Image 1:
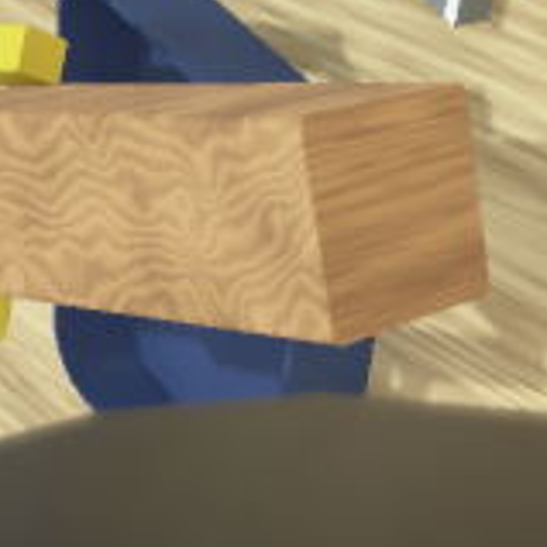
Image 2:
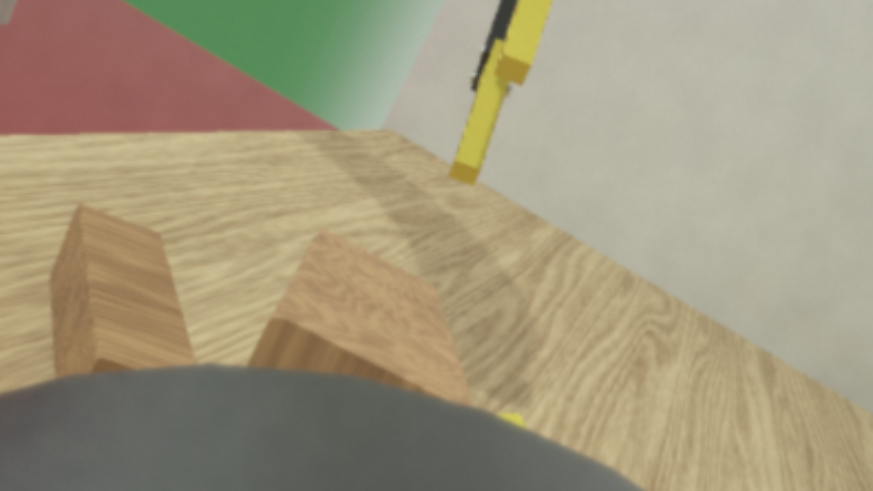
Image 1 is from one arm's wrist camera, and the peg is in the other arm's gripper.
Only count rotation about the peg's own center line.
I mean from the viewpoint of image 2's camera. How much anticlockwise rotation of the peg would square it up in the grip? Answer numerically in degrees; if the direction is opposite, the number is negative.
27.4
